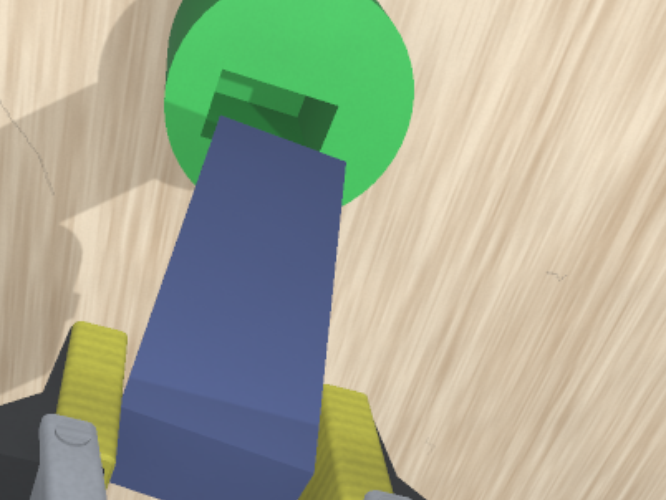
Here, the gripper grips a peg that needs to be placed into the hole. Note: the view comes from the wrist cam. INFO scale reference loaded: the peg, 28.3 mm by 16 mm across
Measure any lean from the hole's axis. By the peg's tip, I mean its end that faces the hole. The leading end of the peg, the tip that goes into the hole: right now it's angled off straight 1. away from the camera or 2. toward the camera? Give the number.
2
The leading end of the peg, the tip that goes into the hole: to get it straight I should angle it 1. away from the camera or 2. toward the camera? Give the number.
1
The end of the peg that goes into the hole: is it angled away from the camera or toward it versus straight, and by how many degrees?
Toward the camera, 3°
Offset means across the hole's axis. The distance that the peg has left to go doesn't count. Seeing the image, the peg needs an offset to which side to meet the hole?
The right
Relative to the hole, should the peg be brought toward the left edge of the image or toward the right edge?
It should be brought toward the right edge.
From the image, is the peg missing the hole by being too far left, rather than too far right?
Yes
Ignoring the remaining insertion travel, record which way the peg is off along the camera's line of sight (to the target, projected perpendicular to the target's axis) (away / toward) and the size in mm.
Away, 1.0 mm
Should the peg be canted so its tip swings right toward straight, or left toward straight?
Left
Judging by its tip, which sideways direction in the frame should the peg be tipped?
Left
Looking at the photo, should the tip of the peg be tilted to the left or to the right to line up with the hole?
To the left.
